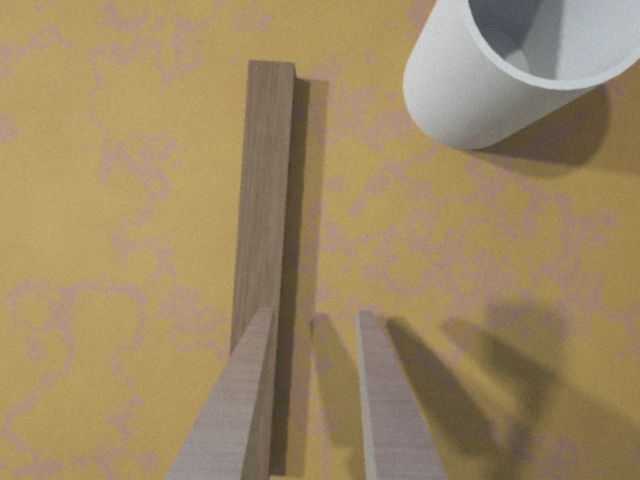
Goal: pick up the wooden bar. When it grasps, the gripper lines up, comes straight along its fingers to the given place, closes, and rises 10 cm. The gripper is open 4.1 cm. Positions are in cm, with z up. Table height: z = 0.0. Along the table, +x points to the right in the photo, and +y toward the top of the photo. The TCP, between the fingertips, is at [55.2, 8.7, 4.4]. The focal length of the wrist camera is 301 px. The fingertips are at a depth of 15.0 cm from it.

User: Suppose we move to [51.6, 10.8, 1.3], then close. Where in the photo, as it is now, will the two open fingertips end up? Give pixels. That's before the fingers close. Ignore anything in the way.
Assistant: [221, 265] and [290, 267]

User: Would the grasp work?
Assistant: Yes

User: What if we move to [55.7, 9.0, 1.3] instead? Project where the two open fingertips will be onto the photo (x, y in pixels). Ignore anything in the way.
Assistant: [290, 296] and [359, 298]

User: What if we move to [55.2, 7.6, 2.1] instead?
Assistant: [280, 323] and [351, 325]
